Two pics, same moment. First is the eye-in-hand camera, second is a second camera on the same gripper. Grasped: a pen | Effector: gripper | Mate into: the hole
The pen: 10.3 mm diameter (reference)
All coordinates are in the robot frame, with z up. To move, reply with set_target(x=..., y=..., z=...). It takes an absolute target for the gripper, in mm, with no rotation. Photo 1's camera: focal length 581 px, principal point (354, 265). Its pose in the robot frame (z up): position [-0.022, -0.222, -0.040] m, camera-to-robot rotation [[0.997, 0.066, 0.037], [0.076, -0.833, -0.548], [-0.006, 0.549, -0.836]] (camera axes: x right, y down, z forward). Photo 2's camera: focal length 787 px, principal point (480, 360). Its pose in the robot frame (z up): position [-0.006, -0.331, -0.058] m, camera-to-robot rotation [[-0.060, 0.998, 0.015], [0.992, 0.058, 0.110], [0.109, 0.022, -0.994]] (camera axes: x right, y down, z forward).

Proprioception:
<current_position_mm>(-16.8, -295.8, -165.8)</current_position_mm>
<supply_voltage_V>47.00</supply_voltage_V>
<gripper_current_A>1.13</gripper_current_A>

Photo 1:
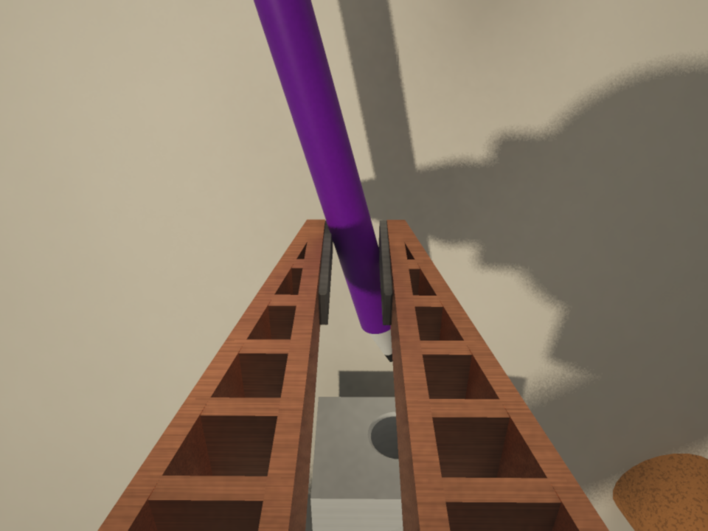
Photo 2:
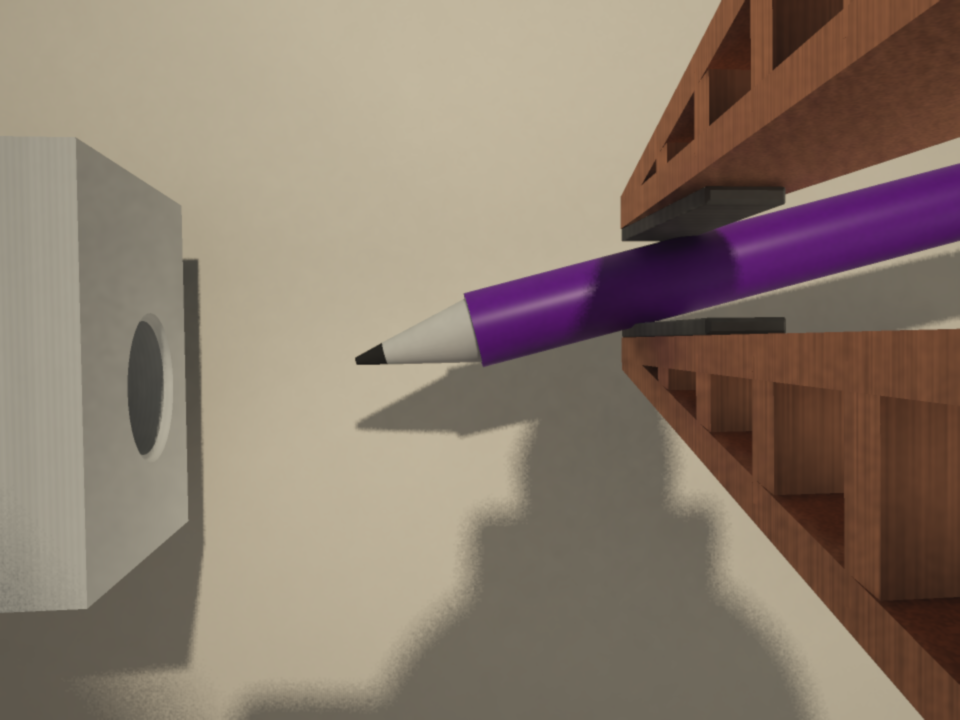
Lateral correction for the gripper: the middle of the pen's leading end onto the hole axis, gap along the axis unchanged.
set_target(x=-14.1, y=-295.6, z=-159.8)

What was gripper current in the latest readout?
1.13 A
